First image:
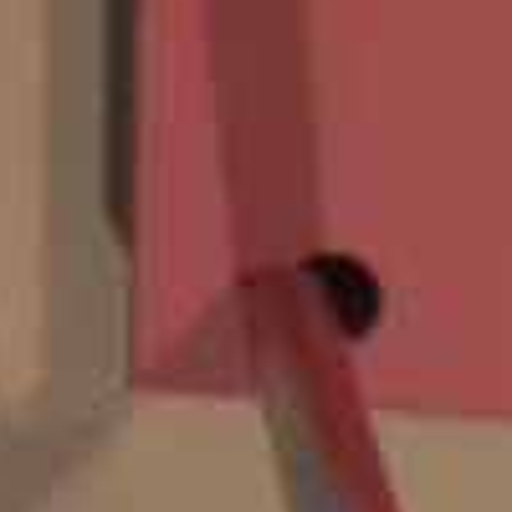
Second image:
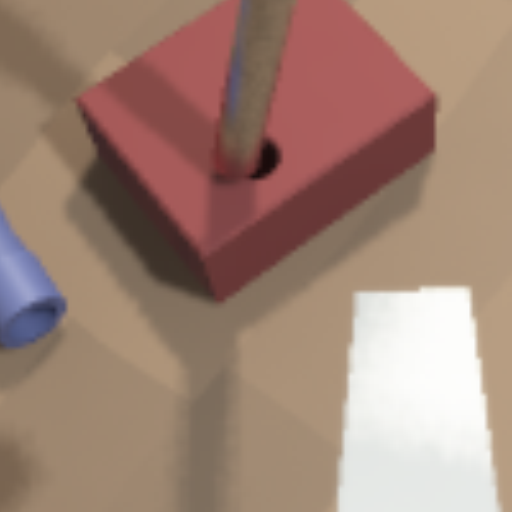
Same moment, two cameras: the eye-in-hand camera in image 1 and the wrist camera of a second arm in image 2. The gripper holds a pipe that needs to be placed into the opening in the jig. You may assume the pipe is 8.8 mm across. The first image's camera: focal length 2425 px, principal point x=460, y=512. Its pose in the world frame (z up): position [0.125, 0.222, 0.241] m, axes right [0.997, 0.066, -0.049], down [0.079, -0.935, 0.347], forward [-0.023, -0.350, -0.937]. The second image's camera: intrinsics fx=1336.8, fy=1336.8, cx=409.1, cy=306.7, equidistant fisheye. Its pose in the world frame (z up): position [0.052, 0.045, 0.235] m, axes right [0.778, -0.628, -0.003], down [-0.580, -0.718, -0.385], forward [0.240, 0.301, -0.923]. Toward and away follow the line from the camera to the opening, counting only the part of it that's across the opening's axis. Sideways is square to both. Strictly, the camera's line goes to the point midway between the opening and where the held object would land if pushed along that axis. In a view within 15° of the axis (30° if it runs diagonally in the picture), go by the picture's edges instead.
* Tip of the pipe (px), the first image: x=286, y=309
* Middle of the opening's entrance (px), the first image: x=332, y=300
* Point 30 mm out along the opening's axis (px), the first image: x=297, y=394
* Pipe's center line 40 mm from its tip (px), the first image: x=335, y=487
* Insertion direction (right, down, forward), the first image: [0.05, -0.35, 0.94]
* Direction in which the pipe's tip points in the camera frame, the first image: [-0.16, -0.43, 0.89]
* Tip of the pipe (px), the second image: x=235, y=159
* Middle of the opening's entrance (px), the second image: x=254, y=156
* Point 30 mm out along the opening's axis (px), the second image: x=235, y=70
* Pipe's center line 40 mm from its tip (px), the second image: x=262, y=26
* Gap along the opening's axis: 3.7 mm
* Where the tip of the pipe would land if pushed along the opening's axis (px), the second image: x=237, y=169
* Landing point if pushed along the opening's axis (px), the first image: x=290, y=298
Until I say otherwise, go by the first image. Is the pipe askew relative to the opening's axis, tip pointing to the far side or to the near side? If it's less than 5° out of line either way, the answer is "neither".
neither
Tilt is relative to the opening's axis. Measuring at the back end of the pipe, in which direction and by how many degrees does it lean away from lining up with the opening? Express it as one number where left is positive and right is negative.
-13°
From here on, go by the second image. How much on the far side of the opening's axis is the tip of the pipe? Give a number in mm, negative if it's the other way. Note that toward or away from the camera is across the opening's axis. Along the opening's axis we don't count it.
-1.8
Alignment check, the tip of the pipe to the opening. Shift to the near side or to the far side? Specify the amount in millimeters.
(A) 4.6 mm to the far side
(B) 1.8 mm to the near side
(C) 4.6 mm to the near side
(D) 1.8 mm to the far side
D
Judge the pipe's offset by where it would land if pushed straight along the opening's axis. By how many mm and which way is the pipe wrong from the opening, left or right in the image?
3.5 mm left
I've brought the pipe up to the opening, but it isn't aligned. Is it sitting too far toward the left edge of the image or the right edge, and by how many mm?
The left edge, 3.5 mm
